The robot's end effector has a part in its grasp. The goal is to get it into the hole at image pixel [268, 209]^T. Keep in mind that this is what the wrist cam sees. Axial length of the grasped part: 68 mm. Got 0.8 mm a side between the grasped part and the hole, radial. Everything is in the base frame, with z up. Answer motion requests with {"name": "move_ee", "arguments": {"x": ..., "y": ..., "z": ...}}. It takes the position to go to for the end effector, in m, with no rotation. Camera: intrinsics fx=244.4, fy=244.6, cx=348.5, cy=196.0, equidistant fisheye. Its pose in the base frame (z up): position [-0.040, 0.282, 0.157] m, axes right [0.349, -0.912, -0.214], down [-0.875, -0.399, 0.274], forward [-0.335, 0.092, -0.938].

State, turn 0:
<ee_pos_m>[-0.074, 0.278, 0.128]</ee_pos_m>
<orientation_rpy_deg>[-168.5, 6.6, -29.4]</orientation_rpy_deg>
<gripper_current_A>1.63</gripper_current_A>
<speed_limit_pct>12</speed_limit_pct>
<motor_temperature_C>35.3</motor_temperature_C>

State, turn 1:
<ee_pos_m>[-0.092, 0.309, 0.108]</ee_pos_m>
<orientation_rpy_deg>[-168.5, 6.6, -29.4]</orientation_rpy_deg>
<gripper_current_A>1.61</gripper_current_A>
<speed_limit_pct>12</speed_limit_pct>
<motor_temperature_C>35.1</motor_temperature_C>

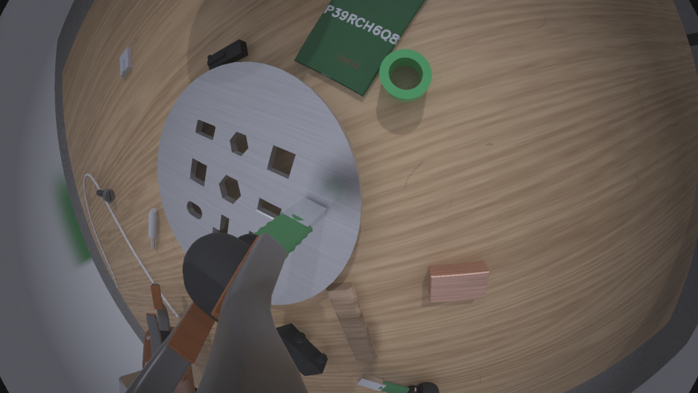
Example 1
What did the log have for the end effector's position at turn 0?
[-0.074, 0.278, 0.128]
